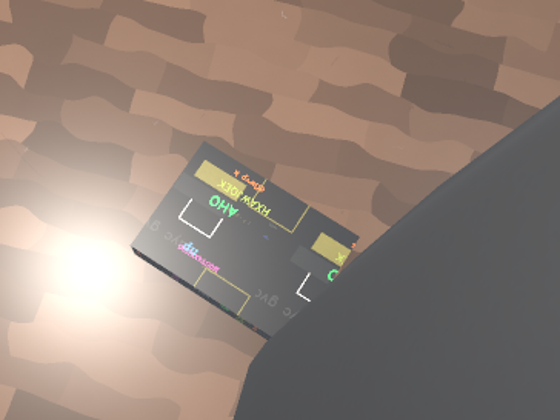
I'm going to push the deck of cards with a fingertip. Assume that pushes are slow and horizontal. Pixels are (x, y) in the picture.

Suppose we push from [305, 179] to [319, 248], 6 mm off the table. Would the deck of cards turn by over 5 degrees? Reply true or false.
true
